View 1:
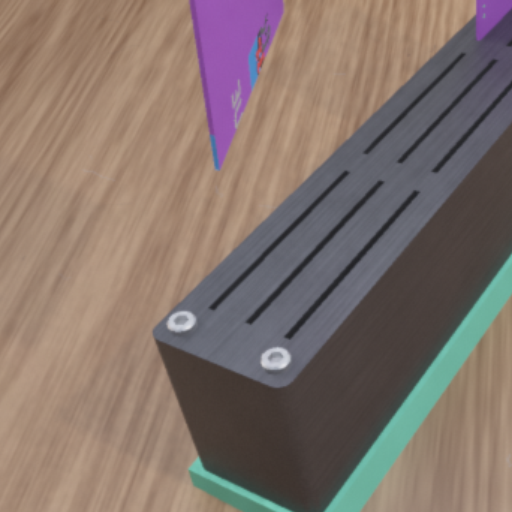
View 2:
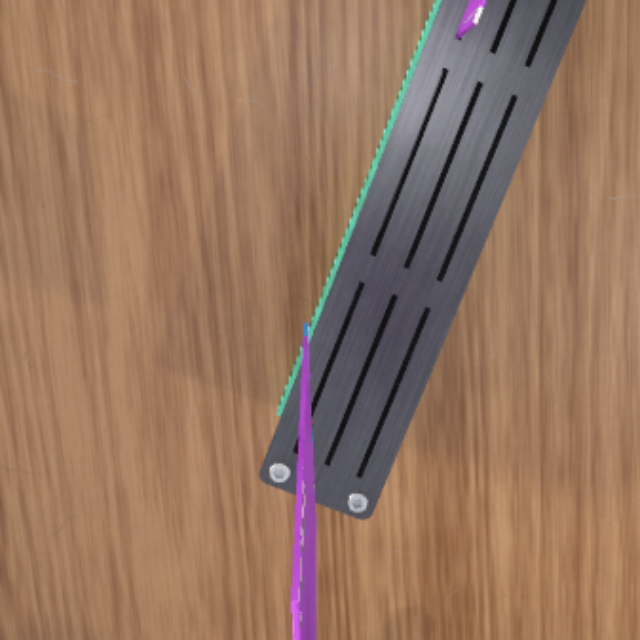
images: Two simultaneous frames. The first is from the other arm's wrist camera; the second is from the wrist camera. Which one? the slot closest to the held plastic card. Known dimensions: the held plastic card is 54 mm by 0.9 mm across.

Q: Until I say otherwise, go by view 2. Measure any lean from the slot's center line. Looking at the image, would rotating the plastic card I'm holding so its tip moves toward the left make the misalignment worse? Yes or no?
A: Yes
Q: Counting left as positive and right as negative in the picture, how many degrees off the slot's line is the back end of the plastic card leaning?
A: -8°
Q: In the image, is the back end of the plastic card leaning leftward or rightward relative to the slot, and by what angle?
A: Rightward, 8°
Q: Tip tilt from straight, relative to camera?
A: 2° toward the camera.
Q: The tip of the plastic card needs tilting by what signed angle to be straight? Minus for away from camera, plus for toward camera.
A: -2°
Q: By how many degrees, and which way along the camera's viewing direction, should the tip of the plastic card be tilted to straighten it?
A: 2° away from the camera
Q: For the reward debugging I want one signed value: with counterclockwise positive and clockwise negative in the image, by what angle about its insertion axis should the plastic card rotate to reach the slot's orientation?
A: -22°
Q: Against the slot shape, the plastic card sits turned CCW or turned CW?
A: CCW
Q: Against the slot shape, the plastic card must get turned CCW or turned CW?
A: CW
